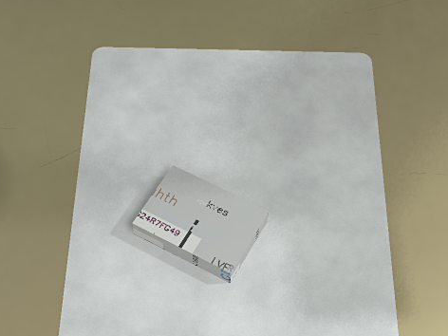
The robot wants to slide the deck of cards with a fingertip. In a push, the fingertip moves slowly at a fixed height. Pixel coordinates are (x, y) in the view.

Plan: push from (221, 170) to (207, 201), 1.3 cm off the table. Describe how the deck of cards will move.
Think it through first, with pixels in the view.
In the view, it goes mostly down.
The center of mass is at (200, 222).
The push's line passes through the center of mass.
Pushing down, through the center of mass, slides it with almost no turn.
Answer: It slides along with almost no turn.
